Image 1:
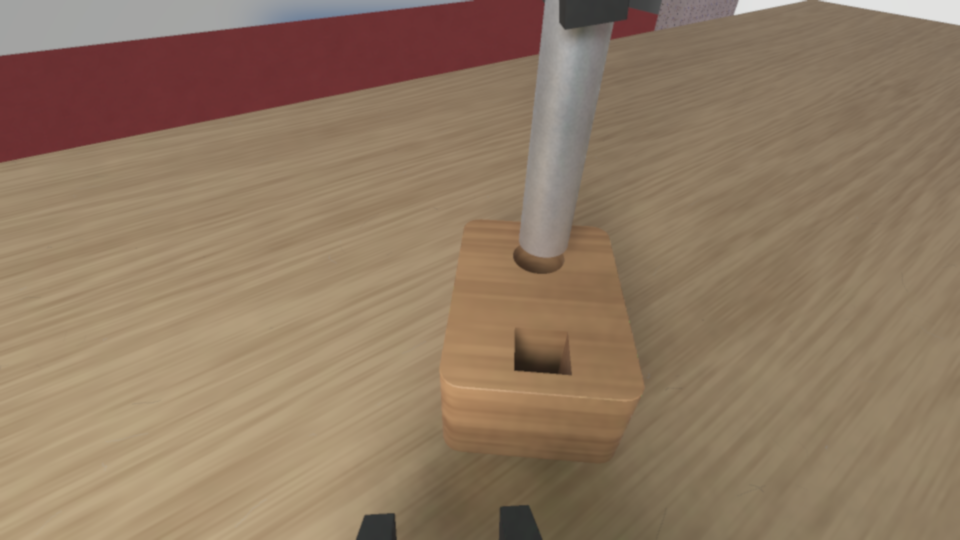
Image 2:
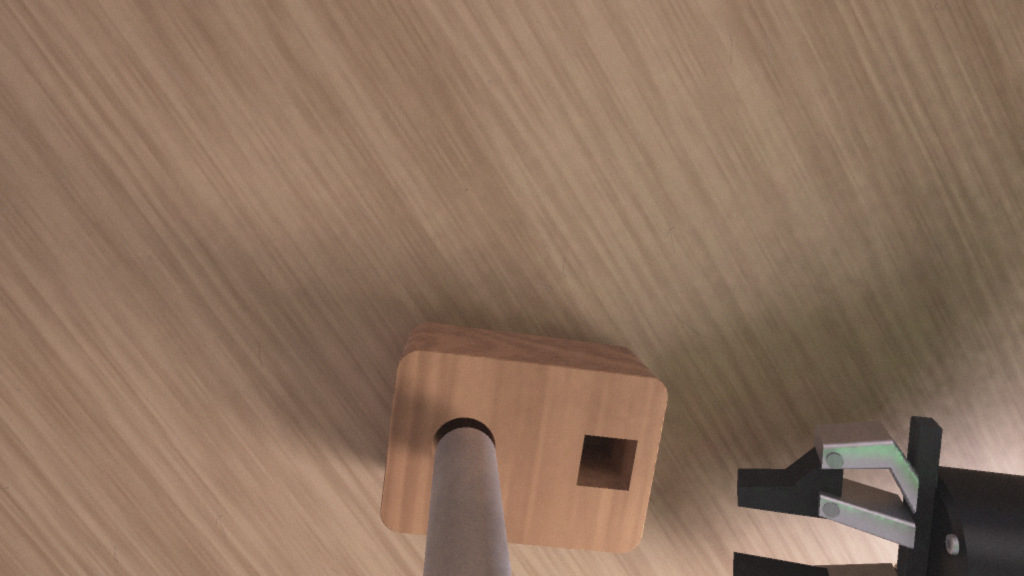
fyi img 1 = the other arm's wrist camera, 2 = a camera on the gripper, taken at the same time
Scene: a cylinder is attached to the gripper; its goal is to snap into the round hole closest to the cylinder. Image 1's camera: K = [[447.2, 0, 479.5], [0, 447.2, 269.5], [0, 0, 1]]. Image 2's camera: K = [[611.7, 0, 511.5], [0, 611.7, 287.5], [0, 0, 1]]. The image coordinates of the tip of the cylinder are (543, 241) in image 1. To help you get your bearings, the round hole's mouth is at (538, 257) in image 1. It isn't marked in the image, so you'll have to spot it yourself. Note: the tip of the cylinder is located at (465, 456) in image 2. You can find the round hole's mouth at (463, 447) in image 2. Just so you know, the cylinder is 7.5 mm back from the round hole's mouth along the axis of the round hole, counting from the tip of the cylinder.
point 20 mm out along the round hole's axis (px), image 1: (545, 211)
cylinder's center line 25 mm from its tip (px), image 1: (553, 179)
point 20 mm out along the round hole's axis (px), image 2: (462, 479)
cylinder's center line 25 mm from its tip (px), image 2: (466, 501)
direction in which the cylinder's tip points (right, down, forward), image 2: [-0.08, -0.16, 0.98]
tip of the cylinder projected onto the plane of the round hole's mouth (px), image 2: (465, 445)
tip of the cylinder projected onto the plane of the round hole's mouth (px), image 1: (540, 257)

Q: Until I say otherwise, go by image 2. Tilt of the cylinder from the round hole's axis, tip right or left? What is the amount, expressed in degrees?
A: left, 1.1 degrees

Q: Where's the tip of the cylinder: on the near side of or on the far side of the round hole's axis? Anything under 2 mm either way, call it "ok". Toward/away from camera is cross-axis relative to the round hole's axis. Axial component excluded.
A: ok

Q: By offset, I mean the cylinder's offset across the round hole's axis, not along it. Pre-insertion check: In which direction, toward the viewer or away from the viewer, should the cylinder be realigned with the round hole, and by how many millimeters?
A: Away from the viewer, 0.8 mm

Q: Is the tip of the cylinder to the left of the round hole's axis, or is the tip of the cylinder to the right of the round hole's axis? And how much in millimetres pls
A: right, 0.5 mm
